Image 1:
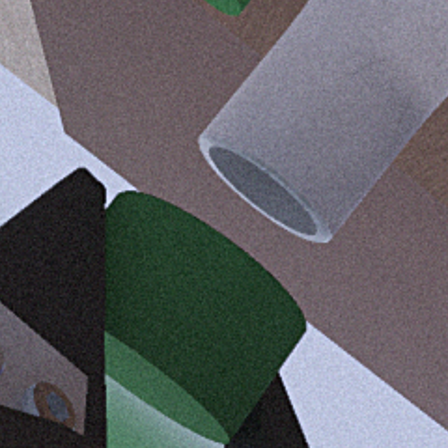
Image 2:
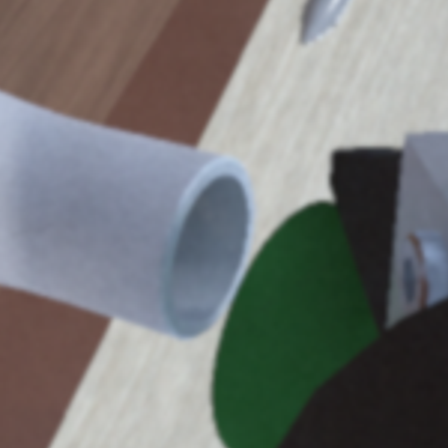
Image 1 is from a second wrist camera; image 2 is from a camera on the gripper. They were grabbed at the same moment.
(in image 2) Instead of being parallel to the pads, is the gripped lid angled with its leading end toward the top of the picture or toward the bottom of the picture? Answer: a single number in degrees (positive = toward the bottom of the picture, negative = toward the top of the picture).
0
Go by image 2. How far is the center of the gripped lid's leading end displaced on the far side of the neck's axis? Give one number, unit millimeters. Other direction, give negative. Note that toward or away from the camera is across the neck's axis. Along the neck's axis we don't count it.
-3.2
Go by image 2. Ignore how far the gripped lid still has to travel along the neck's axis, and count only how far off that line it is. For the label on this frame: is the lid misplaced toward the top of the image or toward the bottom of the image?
Bottom
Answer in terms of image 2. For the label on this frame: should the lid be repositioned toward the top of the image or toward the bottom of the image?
Top
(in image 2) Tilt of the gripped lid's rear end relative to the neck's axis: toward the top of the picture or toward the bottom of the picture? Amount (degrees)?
Down, 3°
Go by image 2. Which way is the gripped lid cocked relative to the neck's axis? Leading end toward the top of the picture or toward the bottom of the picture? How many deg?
Up, 3°
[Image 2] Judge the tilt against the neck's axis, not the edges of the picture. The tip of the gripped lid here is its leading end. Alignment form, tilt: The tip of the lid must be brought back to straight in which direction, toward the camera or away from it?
The tip must be brought back 4° toward the camera.
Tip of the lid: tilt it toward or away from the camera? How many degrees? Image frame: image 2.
Toward, 4°
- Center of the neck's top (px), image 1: (262, 191)
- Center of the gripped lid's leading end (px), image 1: (210, 263)
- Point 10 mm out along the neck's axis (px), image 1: (209, 257)
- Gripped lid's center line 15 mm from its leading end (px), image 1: (131, 372)
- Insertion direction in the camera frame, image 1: [0.62, -0.77, 0.14]
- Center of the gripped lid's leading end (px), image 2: (287, 330)
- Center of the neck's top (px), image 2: (211, 250)
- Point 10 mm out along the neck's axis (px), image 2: (300, 275)
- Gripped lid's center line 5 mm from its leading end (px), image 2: (333, 347)
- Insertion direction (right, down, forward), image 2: [-0.84, -0.24, 0.49]
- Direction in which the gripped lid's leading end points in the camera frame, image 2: [-0.78, -0.29, 0.56]
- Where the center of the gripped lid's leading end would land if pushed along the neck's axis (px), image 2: (183, 297)
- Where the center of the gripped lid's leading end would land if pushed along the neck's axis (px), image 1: (274, 184)
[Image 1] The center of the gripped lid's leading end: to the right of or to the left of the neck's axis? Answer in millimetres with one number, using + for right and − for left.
0.6
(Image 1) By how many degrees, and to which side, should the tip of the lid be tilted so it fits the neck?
2° to the right
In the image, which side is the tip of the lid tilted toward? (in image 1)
Left
